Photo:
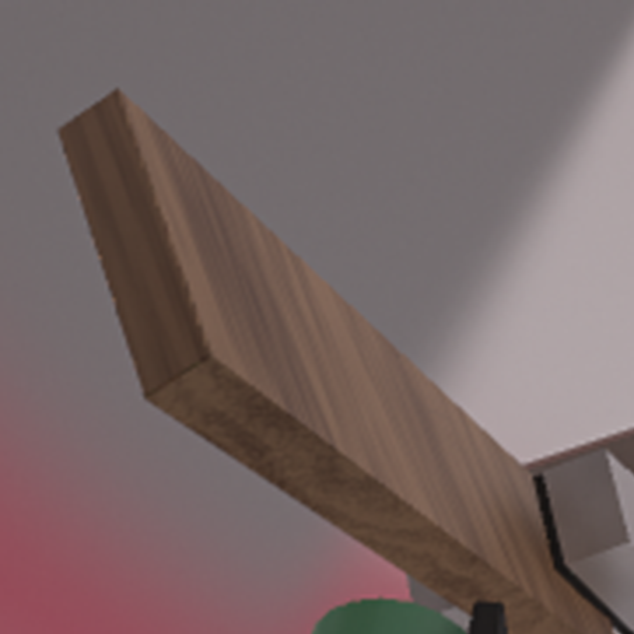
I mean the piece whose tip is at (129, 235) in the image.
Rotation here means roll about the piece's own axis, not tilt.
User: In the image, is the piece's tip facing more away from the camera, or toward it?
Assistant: toward
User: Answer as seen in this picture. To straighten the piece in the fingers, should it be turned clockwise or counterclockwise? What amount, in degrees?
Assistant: clockwise, 9°
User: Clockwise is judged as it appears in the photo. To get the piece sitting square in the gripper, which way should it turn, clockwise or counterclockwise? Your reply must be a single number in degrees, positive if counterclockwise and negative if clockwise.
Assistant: -9
